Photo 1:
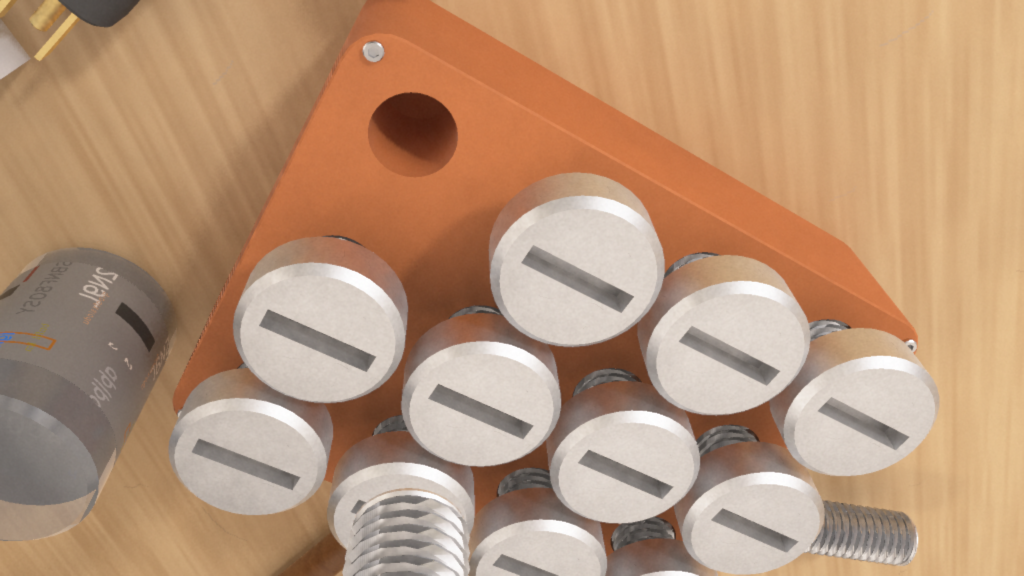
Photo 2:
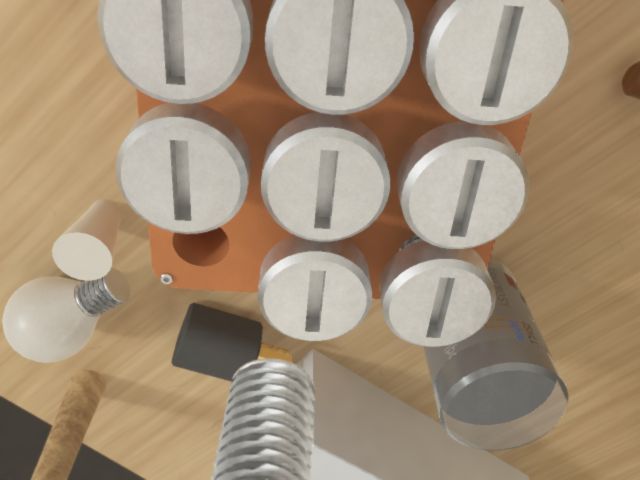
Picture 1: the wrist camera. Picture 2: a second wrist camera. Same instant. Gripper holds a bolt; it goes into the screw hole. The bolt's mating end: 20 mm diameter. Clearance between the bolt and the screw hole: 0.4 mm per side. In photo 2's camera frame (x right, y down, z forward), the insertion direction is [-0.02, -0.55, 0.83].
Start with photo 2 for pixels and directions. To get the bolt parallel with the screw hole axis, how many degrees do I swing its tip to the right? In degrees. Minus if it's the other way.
-3
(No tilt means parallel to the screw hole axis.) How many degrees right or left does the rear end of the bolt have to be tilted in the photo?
3° right.
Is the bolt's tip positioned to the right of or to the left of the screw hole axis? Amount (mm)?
Right, 27 mm
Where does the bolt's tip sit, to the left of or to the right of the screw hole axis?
Right
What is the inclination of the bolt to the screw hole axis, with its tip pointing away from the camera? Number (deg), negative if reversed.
-2
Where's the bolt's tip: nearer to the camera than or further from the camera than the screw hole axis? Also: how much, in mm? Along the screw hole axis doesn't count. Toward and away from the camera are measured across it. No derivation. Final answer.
Nearer, 24 mm
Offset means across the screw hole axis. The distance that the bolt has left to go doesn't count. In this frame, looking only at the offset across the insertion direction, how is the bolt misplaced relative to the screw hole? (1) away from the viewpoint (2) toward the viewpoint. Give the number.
2
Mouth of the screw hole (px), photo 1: (413, 135)
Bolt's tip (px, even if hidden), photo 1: (410, 530)
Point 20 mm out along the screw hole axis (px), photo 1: (408, 170)
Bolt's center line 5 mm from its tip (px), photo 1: (408, 552)
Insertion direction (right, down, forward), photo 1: [-0.04, -0.52, 0.85]
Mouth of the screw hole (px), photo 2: (200, 243)
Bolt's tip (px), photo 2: (273, 386)
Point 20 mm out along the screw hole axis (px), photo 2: (192, 276)
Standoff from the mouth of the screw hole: 87 mm
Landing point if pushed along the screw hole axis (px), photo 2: (284, 201)
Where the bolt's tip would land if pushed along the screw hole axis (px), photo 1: (428, 270)
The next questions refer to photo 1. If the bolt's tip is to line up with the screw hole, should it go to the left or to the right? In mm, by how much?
Left, 7 mm
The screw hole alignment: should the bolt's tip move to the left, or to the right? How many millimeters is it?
Left, 7 mm
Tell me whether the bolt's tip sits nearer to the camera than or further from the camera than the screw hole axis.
Further
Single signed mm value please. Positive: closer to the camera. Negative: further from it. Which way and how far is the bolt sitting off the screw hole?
-35
